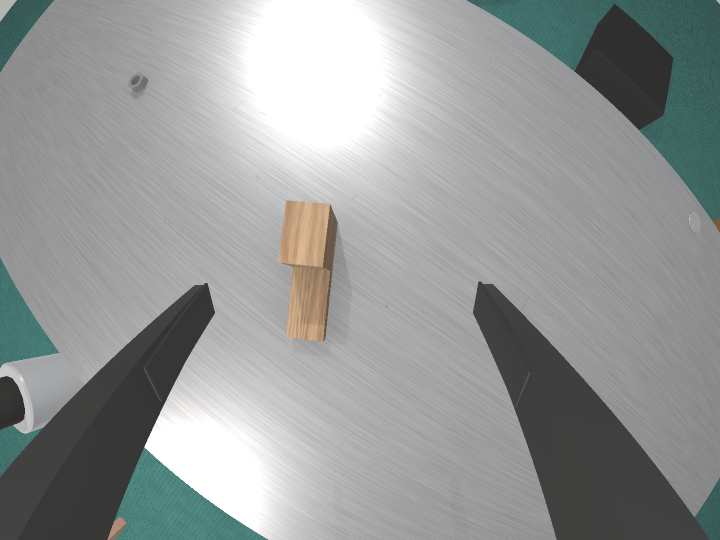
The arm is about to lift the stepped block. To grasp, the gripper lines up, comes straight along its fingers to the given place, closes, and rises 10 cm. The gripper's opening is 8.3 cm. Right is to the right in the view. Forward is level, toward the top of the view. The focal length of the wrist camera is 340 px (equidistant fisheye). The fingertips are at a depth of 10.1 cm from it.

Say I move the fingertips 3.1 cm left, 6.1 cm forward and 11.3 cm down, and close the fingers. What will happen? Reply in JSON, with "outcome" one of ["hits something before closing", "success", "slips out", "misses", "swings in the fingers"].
{"outcome": "success"}

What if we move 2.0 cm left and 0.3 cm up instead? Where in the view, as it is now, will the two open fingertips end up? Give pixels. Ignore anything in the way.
(155, 296) and (412, 298)

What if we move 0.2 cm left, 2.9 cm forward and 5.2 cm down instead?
(257, 233) and (434, 231)
